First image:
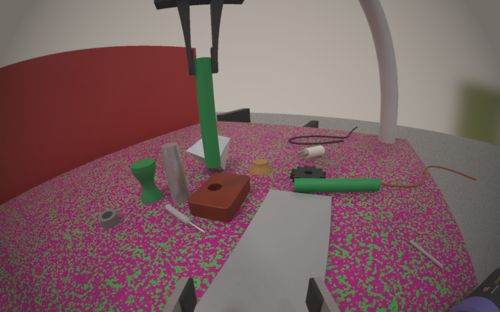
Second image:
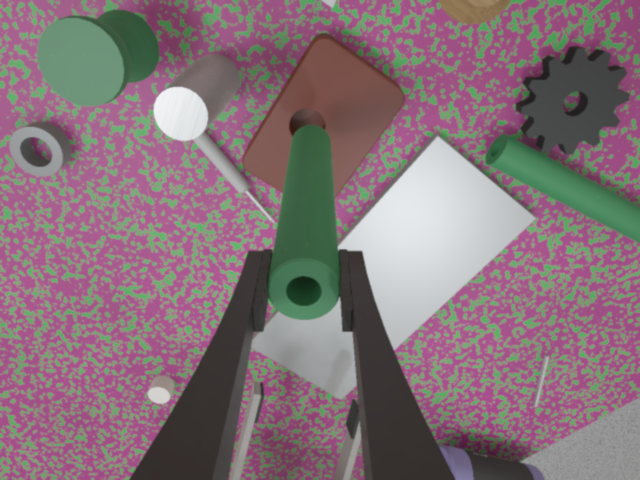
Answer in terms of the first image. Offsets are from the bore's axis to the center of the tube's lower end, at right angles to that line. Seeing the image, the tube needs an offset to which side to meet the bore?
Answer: The left
